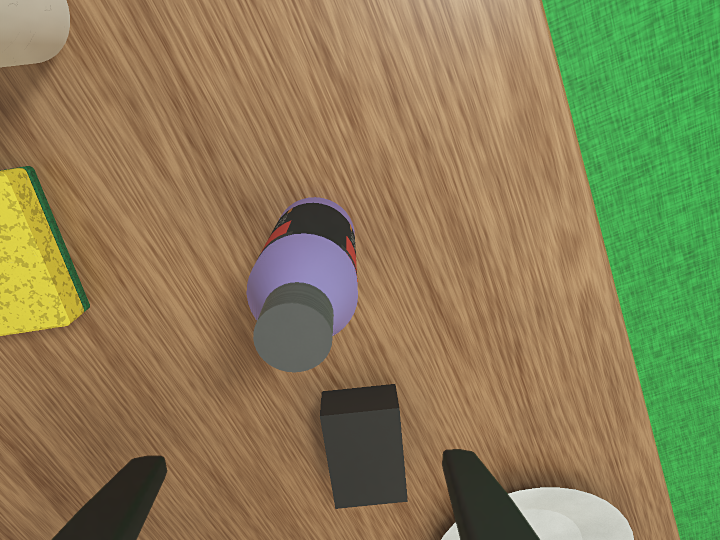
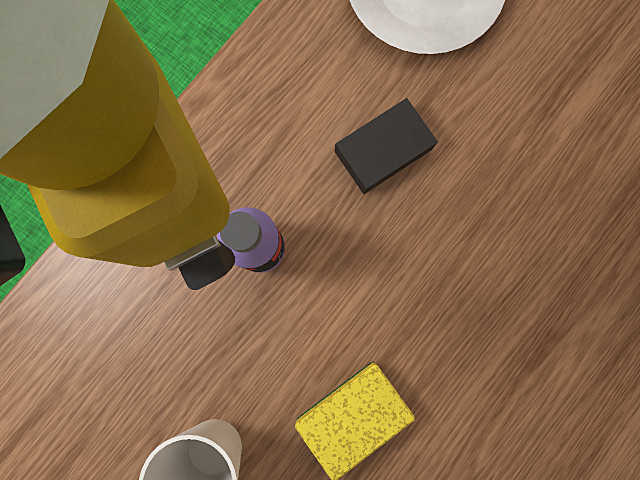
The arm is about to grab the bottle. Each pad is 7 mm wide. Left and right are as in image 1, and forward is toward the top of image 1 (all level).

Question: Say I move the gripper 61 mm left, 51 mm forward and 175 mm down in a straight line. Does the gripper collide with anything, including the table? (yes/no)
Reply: no
